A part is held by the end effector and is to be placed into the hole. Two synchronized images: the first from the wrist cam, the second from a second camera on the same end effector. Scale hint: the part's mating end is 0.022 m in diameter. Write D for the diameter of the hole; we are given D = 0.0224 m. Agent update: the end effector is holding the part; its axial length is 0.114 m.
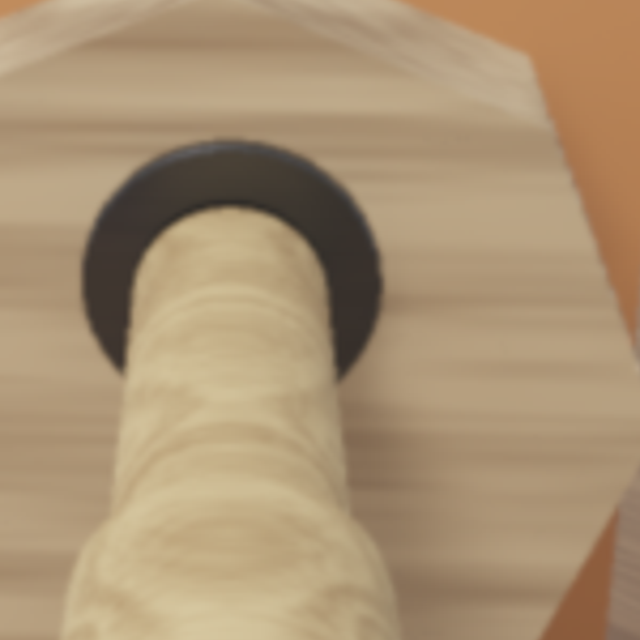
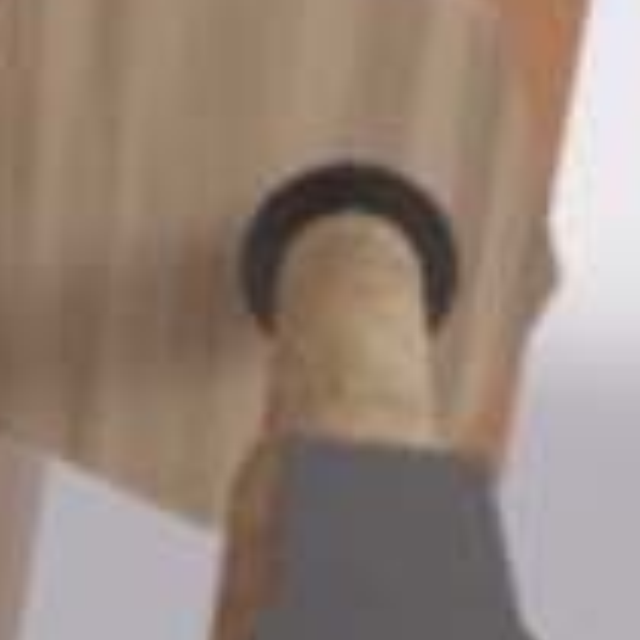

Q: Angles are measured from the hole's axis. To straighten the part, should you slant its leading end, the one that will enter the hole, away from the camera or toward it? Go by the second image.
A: away
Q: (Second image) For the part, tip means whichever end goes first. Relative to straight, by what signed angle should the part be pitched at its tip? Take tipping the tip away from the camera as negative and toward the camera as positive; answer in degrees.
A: -2°
